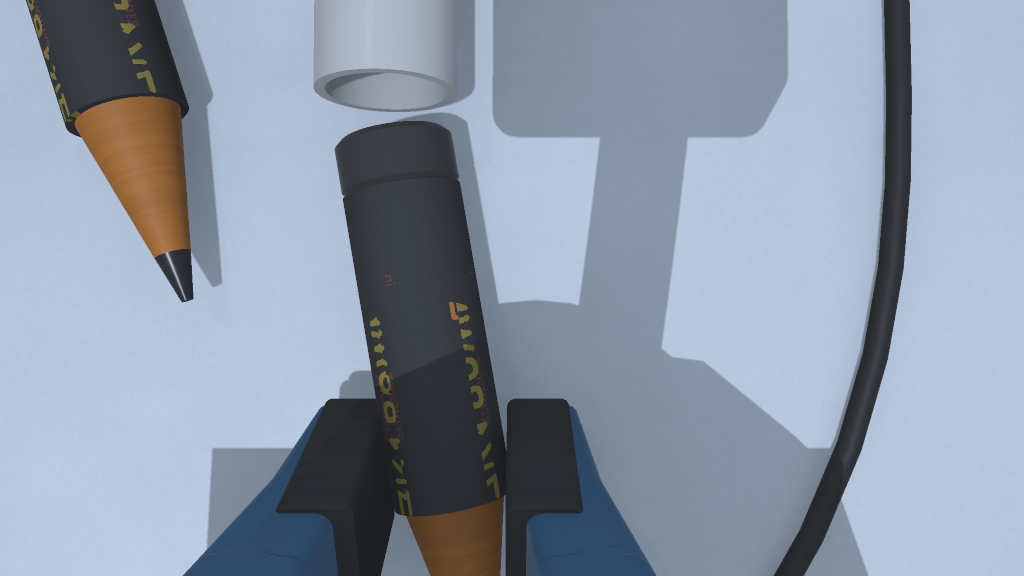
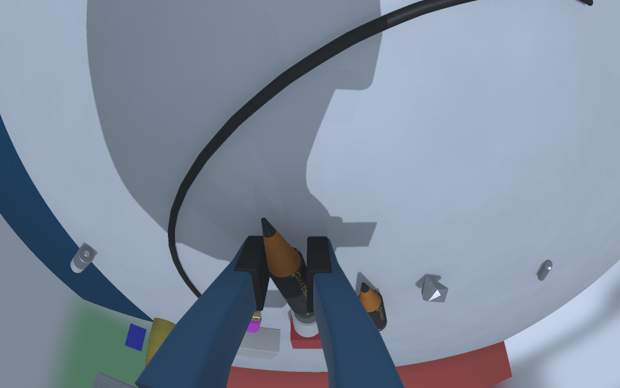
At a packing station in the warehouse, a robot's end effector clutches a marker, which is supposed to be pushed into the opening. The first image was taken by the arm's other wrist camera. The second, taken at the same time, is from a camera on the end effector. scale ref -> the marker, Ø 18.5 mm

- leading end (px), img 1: (392, 137)
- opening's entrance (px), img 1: (386, 92)
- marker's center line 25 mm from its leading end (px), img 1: (419, 292)
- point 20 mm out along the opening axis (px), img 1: (385, 219)
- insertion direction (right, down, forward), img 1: [0.00, -1.00, 0.04]
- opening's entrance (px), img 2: (307, 310)
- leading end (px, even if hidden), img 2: (306, 305)
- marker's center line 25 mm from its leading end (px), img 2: (298, 290)
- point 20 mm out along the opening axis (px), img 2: (307, 299)
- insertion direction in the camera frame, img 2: [0.00, 0.71, 0.71]
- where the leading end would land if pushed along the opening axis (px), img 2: (306, 309)
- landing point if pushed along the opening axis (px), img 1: (393, 94)
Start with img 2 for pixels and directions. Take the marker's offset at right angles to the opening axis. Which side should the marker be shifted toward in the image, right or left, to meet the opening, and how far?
Right, 0.8 mm
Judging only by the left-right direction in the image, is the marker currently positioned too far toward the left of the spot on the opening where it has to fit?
Yes
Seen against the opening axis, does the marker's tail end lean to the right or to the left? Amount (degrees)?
left, 10°
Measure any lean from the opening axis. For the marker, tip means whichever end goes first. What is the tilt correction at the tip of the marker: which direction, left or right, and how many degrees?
Left, 10°
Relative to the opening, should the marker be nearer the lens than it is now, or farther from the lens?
Nearer
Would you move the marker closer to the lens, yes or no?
Yes
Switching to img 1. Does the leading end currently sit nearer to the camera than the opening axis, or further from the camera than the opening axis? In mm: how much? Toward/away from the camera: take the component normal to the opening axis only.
further, 0.9 mm
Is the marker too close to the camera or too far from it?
Too far
